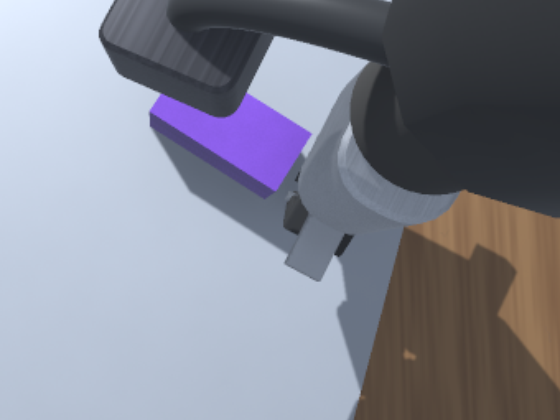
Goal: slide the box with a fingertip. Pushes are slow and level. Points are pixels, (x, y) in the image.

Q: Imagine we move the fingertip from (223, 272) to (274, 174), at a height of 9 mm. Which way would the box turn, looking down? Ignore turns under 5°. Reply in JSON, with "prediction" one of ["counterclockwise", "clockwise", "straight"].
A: {"prediction": "counterclockwise"}
